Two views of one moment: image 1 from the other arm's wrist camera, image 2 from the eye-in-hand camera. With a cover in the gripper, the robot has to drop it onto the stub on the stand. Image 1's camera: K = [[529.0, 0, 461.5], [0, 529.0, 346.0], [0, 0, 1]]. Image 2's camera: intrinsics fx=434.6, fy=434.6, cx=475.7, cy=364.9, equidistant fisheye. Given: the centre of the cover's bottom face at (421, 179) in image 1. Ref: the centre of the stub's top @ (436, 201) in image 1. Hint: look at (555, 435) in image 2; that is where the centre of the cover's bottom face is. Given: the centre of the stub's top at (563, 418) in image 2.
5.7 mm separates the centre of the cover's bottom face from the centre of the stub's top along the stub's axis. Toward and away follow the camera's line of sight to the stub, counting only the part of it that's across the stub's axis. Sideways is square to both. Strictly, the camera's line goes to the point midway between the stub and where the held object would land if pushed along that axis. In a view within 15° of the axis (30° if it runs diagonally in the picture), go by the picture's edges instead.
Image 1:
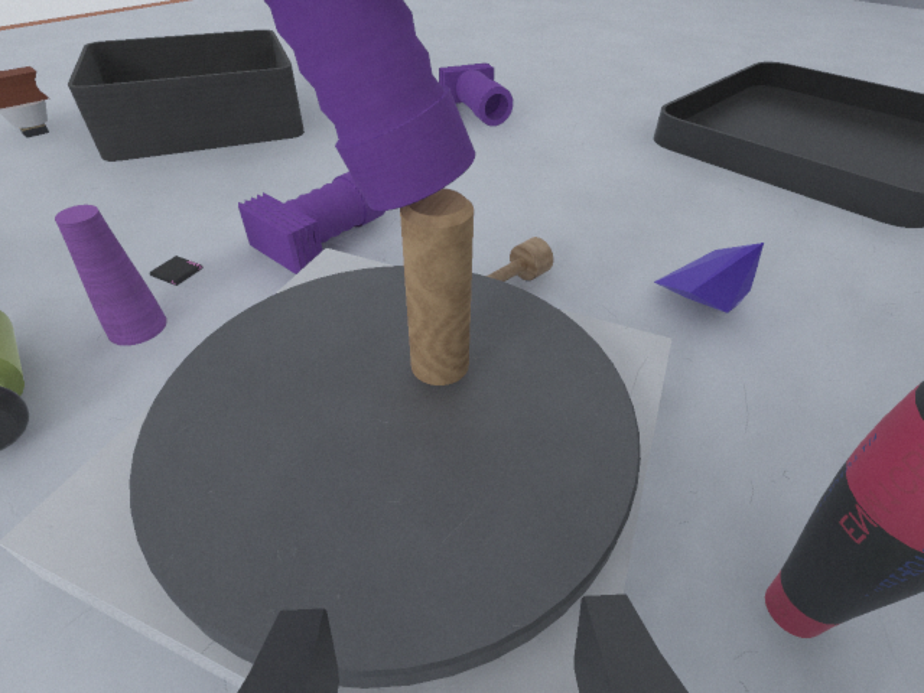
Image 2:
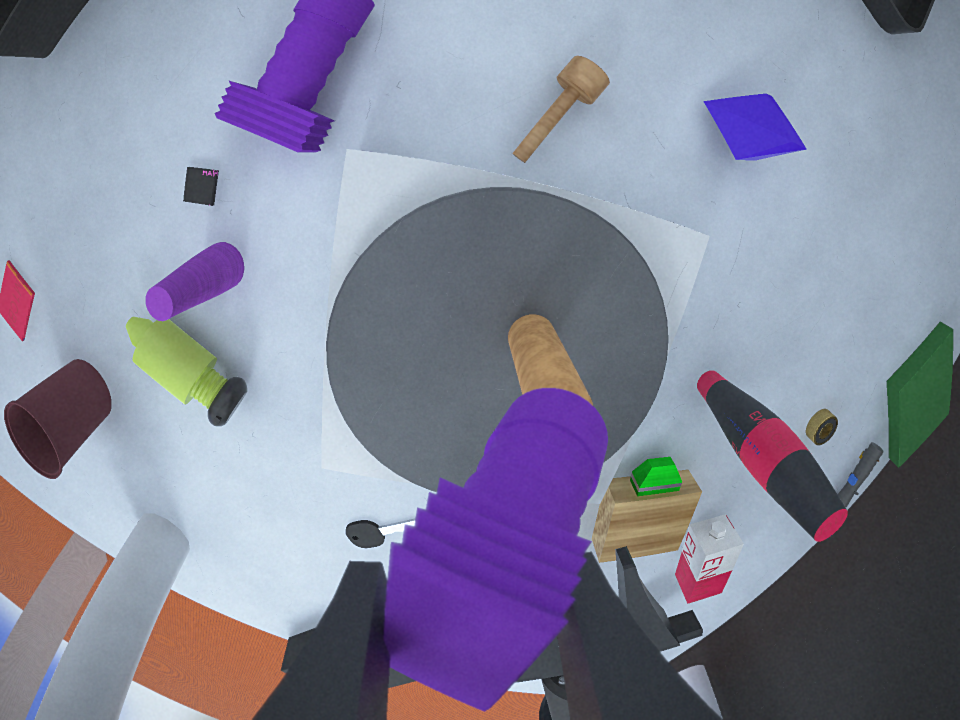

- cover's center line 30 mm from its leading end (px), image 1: (354, 39)
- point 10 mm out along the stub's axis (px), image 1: (436, 159)
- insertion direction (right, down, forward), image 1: [-0.01, 0.73, 0.68]
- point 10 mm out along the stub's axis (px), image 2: (571, 441)
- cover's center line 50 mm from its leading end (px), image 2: (480, 592)
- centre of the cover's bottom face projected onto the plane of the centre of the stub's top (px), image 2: (550, 422)
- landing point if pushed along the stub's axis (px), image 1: (422, 202)
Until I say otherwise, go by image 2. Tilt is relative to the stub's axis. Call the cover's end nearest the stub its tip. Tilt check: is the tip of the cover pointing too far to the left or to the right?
right
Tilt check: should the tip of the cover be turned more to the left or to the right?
left
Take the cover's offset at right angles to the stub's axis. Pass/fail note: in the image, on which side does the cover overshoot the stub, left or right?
Left
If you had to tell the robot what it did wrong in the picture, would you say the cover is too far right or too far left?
I'd say it's too far left.
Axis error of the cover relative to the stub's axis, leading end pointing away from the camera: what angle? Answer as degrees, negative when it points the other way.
+11
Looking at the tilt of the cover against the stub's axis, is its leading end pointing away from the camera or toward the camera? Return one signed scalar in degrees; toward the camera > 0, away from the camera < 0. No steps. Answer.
-11
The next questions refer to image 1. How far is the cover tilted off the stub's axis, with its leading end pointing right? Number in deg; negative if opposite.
+24
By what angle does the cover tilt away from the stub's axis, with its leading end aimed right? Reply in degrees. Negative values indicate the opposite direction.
+24
